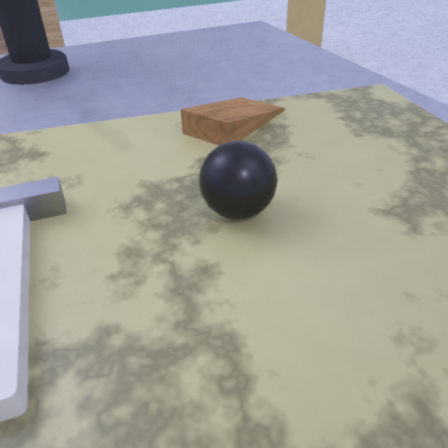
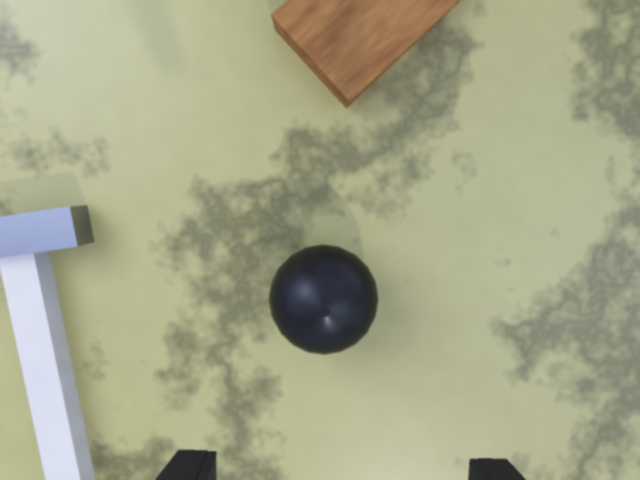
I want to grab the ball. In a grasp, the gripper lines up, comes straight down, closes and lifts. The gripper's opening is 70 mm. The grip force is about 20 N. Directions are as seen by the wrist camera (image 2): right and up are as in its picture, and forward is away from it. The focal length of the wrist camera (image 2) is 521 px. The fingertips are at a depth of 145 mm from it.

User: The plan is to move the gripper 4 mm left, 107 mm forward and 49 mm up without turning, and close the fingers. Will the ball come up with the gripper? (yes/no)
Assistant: no
